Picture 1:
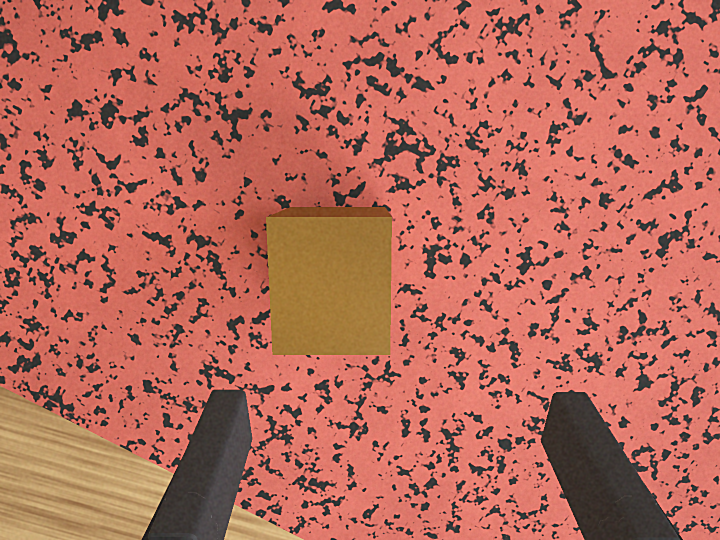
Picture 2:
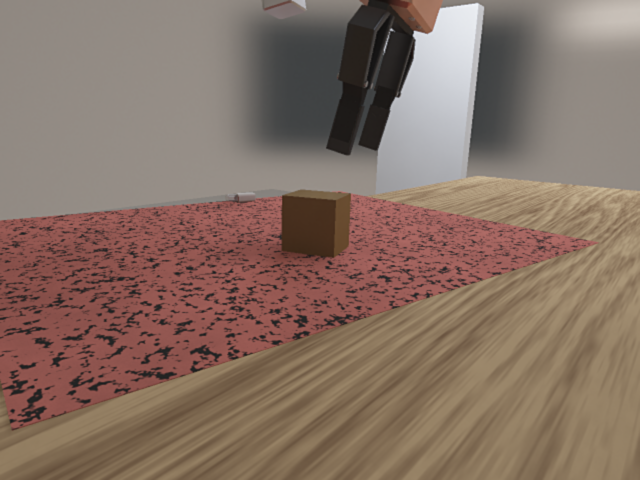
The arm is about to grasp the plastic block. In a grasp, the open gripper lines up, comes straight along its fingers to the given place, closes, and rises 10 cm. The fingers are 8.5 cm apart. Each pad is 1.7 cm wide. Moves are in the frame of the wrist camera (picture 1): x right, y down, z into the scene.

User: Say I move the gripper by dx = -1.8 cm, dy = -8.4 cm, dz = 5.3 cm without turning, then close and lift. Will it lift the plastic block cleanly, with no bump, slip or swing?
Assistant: No

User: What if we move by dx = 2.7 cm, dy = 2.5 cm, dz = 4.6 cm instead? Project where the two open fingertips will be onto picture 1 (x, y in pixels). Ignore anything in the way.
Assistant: (347, 440) and (566, 442)

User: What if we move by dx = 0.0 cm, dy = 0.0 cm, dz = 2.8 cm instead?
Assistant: (269, 389) and (512, 391)
